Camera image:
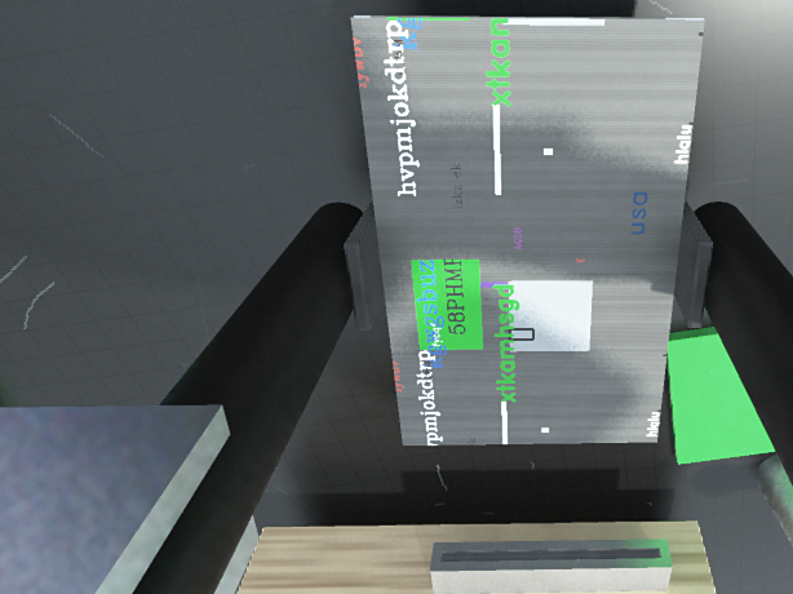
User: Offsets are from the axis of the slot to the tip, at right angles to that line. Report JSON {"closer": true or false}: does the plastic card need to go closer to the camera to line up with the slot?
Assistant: {"closer": false}

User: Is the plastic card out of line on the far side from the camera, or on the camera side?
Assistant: On the camera side, 2.1 mm.

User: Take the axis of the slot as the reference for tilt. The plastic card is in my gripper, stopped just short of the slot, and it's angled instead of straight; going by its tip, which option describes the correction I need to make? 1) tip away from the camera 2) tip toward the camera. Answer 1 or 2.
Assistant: 1

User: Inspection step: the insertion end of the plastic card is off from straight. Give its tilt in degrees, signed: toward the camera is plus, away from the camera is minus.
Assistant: 6.2°

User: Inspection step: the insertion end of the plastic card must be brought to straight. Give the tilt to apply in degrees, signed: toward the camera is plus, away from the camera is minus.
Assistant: -6.2°

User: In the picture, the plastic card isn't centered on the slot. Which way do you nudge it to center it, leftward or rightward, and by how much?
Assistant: Rightward, 5.3 mm
